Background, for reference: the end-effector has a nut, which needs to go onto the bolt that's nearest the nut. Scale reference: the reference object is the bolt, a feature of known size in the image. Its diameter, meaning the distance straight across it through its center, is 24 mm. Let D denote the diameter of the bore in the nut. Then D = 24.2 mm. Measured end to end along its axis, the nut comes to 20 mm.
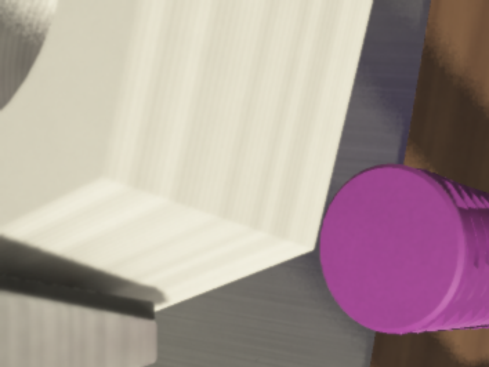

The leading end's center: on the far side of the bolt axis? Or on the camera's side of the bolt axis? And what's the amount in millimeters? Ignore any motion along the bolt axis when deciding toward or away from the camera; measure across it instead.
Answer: far side, 7.3 mm
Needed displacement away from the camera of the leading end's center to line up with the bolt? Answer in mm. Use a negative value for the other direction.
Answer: -7.3
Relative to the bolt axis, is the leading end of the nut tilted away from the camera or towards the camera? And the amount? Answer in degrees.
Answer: towards, 3.6°
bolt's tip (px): (386, 249)
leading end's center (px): (186, 99)
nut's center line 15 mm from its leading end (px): (25, 16)
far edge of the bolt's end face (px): (321, 232)
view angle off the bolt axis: 31.6°
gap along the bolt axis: 28.7 mm
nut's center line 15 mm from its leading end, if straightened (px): (30, 45)
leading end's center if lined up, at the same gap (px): (231, 228)
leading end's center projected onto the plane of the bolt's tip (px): (355, 157)
